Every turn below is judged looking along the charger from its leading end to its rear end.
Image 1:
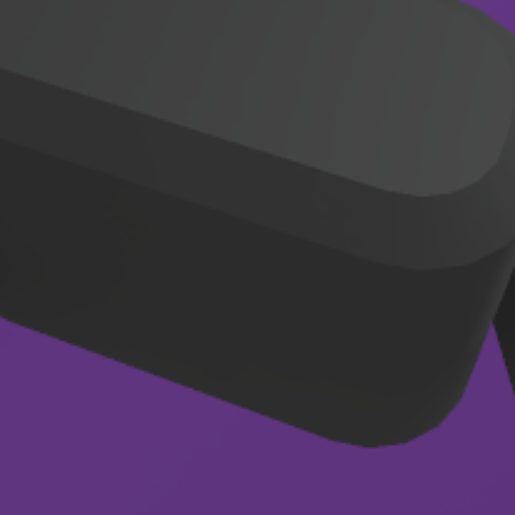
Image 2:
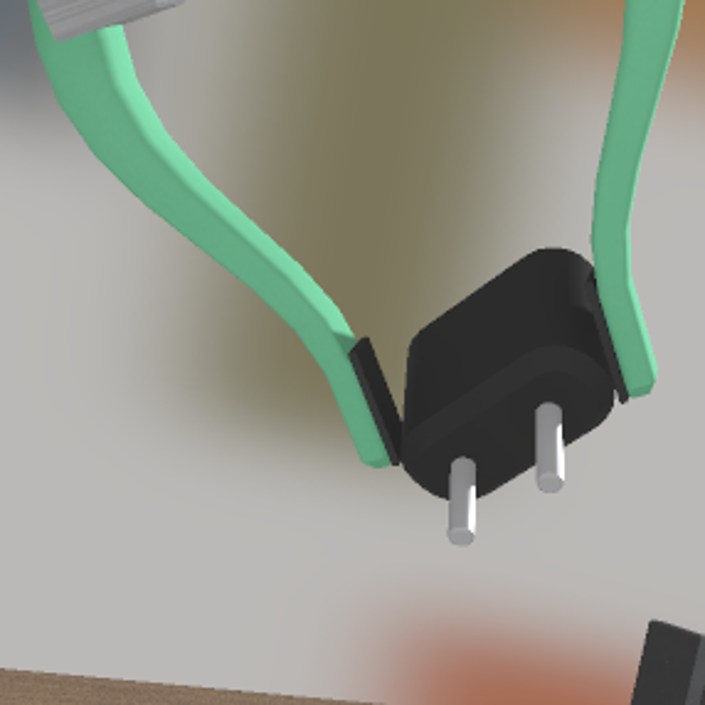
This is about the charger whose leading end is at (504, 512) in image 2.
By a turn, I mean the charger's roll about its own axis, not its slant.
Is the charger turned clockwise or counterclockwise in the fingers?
counterclockwise

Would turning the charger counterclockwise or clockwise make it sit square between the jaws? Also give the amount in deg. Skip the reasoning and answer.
clockwise, 20°
